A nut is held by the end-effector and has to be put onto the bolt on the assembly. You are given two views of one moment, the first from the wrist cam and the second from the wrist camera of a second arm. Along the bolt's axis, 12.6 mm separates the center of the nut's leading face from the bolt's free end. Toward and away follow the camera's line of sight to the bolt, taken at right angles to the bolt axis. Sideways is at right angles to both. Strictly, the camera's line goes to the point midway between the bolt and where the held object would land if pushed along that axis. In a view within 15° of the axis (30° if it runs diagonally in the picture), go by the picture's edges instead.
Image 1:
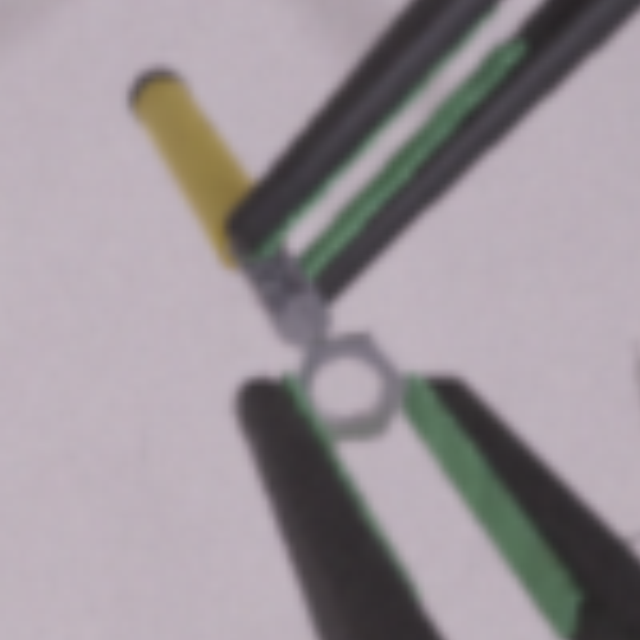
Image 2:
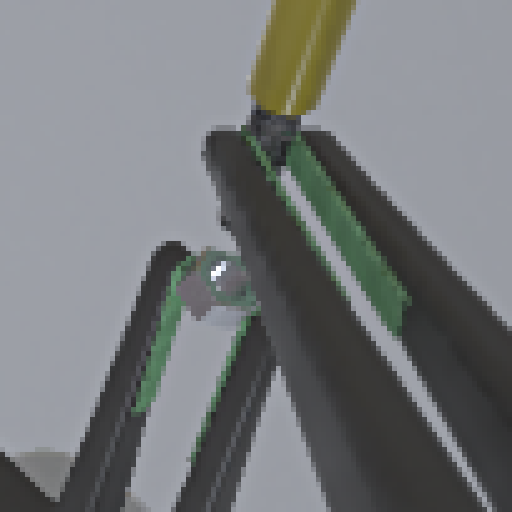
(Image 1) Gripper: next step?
Swing the nut's tail end 16° right and 14° down in the image, pivoting on its leading end. Move the nut 1 mm left and 1 mm up in the image. Then guide it straight on.
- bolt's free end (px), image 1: (304,323)
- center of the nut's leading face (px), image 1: (345,382)
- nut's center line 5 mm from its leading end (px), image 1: (346,392)
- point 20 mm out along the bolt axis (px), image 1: (359,409)
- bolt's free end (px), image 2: (240,220)
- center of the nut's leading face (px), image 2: (229,278)
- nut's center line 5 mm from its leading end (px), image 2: (209,297)
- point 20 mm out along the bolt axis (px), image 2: (209,308)
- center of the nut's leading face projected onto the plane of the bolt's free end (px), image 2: (249,221)
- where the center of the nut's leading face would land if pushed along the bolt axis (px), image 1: (312,330)
